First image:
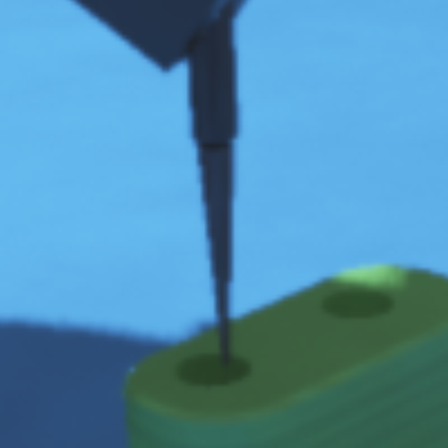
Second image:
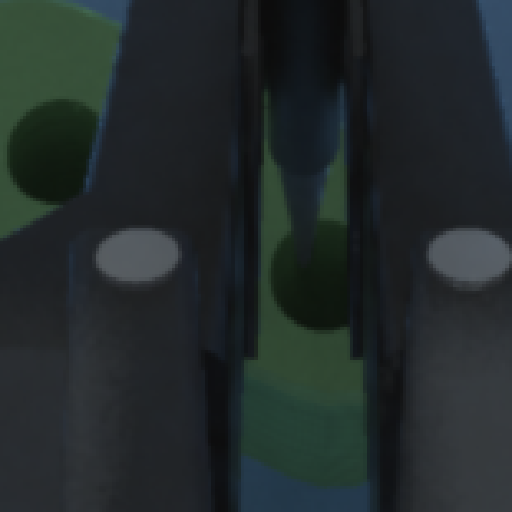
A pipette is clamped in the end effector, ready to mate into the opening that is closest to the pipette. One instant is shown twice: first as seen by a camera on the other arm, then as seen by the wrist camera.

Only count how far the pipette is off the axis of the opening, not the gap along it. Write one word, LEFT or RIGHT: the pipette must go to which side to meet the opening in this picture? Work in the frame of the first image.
LEFT

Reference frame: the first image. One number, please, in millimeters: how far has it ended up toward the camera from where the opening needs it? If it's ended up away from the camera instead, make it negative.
-1.3 mm
